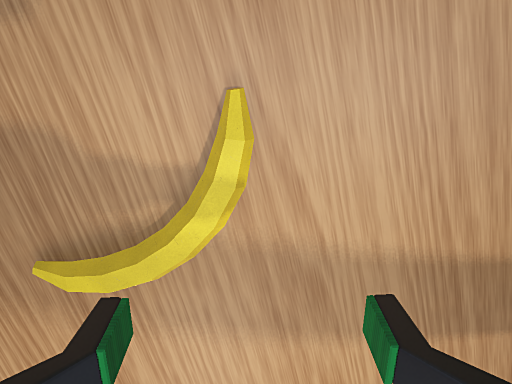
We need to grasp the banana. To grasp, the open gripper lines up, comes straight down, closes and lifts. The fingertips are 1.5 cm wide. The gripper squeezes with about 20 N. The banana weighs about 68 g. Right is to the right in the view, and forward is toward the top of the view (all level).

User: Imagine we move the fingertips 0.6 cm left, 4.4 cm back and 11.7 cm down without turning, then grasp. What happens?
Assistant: A finger hits the banana on the way in.

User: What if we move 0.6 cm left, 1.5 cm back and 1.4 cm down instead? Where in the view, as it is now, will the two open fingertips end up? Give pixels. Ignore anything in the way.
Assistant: [131, 324] and [335, 321]
